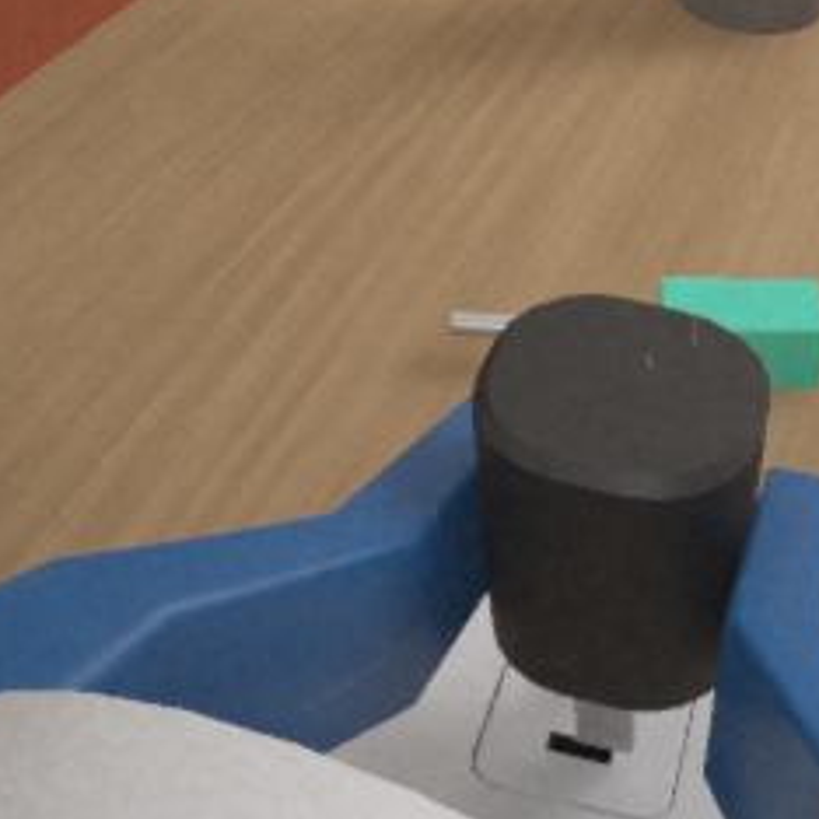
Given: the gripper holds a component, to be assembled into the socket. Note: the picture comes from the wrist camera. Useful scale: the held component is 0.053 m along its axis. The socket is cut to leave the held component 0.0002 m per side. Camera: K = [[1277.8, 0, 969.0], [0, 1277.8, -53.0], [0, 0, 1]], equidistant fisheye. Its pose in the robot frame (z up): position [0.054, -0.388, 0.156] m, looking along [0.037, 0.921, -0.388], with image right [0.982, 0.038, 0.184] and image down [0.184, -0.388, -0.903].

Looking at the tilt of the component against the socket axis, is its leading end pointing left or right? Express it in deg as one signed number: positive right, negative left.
0

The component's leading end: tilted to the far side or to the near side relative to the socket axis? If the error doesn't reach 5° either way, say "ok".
ok

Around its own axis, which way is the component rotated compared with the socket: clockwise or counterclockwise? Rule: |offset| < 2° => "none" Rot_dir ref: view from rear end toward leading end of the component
none

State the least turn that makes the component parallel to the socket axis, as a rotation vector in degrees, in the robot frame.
[0, 0, 0]

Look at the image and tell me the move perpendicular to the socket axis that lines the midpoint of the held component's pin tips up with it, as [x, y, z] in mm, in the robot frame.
[-2.9, -0.4, 0.0]

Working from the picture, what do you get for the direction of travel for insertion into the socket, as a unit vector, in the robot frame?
[0.00, 0.00, -1.00]

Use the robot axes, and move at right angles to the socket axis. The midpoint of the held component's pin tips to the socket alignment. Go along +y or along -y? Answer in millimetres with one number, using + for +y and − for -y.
-0.4

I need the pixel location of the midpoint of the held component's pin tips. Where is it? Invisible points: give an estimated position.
[617, 700]

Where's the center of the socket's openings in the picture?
[592, 704]

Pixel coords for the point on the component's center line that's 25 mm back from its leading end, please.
[618, 574]

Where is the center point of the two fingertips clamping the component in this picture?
[633, 517]

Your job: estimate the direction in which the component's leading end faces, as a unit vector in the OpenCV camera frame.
[-0.19, 0.90, 0.39]

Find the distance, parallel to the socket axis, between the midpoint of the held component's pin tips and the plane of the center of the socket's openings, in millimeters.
1.7 mm

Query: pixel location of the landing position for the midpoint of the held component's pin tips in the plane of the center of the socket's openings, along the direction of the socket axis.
[618, 707]

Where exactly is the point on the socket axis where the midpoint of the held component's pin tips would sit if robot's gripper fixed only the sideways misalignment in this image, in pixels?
[592, 696]

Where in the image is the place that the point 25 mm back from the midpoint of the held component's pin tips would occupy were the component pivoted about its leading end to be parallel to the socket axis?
[617, 573]
